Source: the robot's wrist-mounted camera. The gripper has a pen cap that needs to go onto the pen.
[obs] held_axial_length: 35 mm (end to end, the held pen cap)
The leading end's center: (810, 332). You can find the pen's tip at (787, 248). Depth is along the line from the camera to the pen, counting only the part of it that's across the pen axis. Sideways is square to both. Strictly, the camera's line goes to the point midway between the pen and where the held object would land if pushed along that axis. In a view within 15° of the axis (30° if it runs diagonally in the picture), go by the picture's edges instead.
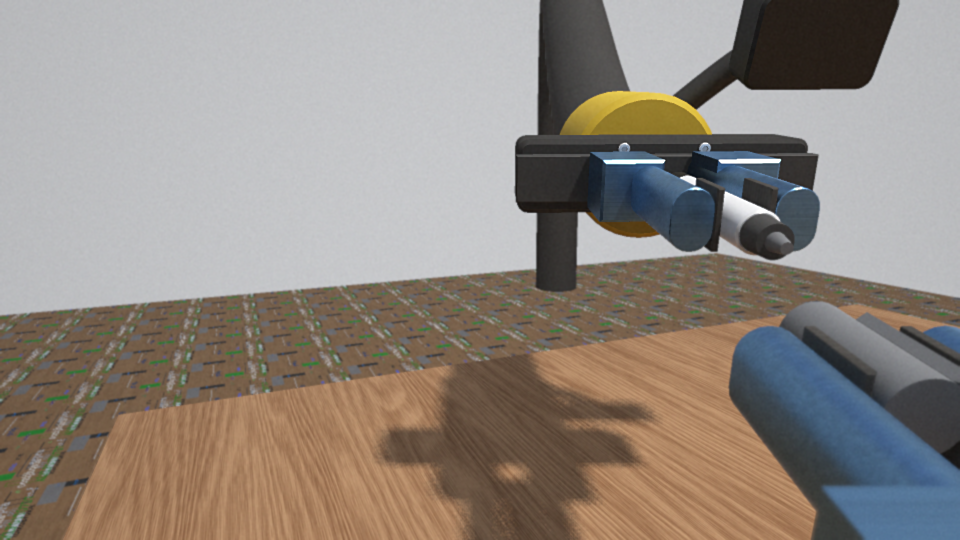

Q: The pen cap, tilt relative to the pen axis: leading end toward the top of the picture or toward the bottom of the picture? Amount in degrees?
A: 0°
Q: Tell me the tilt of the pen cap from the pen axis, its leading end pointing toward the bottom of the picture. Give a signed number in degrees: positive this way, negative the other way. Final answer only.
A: 0
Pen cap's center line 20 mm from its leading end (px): (867, 376)
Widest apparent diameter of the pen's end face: 14 px
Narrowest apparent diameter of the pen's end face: 12 px
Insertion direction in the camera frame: [0.01, -0.30, 0.95]
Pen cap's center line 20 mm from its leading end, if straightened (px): (867, 376)
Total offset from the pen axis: 13 mm
